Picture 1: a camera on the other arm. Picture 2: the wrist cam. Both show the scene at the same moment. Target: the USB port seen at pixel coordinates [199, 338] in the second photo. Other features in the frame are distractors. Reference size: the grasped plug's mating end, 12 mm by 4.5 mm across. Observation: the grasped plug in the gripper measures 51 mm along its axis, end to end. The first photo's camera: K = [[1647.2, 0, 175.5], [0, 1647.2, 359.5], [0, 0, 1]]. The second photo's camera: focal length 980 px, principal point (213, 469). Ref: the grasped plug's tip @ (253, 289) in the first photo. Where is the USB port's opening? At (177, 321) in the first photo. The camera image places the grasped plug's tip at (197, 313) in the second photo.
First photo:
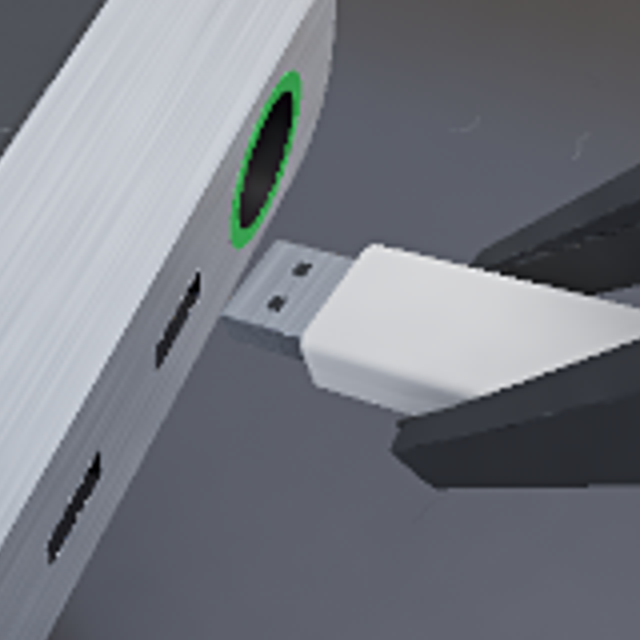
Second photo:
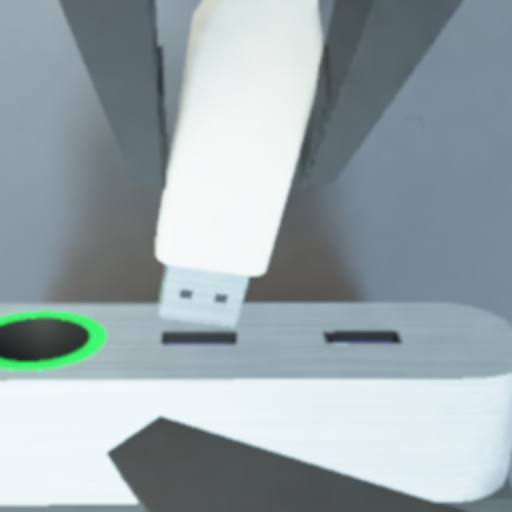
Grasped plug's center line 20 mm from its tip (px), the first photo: (406, 331)
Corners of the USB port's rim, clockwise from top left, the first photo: (199, 268), (199, 295), (155, 374), (154, 349)
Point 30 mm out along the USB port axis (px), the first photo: (417, 407)
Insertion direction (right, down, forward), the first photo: [-0.91, -0.33, 0.24]
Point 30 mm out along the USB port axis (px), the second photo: (197, 158)
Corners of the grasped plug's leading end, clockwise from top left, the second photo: (159, 298), (235, 308), (235, 328), (158, 318)
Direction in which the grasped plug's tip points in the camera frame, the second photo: [-0.17, 0.61, 0.78]
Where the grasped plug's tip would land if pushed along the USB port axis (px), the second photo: (197, 367)
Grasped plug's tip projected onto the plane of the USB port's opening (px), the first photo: (177, 262)

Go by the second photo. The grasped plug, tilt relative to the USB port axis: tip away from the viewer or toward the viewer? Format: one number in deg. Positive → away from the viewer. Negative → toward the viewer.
19.8

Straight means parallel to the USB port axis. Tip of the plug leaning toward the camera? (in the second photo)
No

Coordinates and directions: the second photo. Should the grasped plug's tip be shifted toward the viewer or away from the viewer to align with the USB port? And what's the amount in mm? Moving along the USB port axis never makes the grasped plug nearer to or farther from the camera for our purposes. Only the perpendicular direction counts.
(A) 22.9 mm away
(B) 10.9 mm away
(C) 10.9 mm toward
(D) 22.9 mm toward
B

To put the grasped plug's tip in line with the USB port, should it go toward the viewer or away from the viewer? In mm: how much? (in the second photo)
10.9 mm away

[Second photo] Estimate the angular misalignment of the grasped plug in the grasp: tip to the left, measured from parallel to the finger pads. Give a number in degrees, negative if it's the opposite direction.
9.4

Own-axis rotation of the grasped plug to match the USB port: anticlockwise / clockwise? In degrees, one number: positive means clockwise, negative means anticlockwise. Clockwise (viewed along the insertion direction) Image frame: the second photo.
1.4

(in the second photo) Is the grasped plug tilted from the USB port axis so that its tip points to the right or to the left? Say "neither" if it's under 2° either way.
Left

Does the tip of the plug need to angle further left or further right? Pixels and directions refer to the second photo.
Further right

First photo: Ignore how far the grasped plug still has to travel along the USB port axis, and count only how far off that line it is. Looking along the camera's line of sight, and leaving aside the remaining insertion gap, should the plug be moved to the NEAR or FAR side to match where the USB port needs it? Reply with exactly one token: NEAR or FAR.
FAR

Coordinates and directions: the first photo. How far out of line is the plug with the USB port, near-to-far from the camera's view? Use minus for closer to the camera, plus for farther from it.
-8.9 mm
